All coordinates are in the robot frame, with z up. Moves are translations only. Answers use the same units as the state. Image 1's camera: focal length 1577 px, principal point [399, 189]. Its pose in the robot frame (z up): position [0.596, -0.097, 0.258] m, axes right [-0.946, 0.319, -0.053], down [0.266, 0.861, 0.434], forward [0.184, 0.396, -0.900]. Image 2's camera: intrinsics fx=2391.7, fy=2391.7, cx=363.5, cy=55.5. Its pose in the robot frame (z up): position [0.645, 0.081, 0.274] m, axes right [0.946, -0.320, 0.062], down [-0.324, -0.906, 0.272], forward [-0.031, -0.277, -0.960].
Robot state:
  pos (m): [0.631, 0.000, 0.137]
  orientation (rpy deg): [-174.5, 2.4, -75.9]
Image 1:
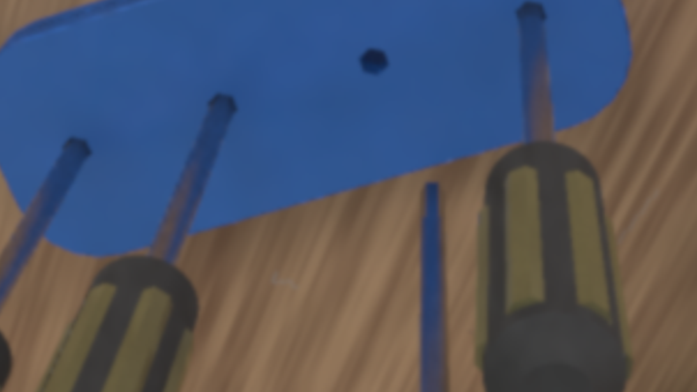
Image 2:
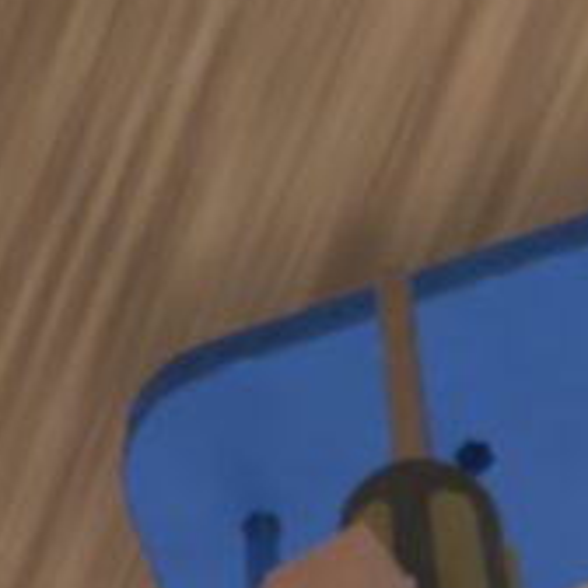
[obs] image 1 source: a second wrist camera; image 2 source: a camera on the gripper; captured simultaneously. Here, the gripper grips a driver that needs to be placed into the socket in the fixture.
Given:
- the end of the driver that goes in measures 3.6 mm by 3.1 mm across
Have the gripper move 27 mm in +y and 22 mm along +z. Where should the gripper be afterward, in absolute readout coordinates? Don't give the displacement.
[0.631, 0.027, 0.159]

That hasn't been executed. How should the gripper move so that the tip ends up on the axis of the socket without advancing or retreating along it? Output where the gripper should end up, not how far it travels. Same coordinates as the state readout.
[0.633, -0.021, 0.137]

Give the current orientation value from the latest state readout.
[-174.5, 2.4, -75.9]
